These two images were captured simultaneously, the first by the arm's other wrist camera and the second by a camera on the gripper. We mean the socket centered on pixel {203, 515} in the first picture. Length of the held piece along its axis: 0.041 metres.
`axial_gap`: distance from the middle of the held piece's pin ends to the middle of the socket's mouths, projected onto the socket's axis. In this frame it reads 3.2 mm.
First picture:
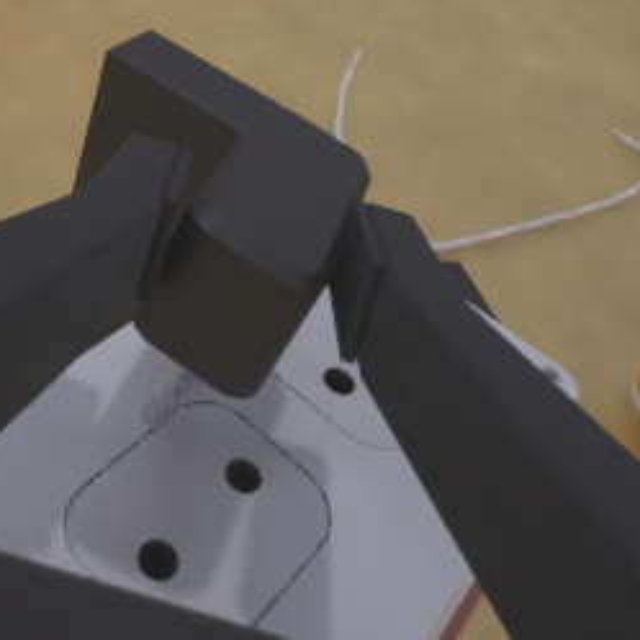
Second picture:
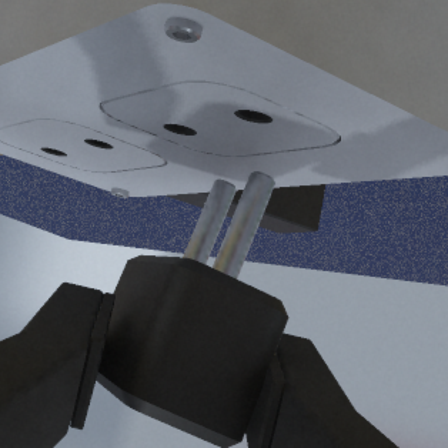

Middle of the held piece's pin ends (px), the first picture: (176, 378)
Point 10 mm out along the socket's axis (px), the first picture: (220, 466)
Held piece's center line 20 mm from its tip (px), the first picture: (231, 286)
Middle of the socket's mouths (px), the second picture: (214, 123)
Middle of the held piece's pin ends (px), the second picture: (244, 179)
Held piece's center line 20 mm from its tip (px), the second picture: (200, 286)
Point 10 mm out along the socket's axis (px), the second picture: (201, 185)
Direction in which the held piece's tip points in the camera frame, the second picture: [0.40, -0.88, 0.25]
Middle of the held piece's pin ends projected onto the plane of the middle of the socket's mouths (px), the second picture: (247, 161)
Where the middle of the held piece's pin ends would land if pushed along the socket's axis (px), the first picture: (171, 392)

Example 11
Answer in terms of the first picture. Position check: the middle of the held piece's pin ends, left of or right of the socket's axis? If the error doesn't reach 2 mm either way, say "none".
Left

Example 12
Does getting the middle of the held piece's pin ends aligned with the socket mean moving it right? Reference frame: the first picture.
Yes

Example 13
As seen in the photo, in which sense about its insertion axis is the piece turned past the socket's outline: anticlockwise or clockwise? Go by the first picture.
anticlockwise

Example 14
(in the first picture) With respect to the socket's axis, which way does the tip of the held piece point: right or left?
Left

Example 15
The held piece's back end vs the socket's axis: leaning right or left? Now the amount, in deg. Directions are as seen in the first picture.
10.2° right

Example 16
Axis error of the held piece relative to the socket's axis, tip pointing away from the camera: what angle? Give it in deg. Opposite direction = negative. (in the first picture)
-3.3

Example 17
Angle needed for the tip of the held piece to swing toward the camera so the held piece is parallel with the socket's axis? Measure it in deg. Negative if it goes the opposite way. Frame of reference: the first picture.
-3.3

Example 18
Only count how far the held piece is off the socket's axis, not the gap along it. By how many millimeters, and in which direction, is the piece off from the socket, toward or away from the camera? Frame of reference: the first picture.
17.9 mm away from the camera

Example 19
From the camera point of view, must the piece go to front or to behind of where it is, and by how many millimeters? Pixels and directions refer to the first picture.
To front, 17.9 mm

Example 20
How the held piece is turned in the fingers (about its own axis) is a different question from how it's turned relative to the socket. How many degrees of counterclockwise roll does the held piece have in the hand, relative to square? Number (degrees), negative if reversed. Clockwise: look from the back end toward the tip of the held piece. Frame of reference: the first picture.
-13.2

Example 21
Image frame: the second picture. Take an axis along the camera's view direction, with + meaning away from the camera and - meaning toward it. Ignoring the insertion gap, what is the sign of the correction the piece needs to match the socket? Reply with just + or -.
-
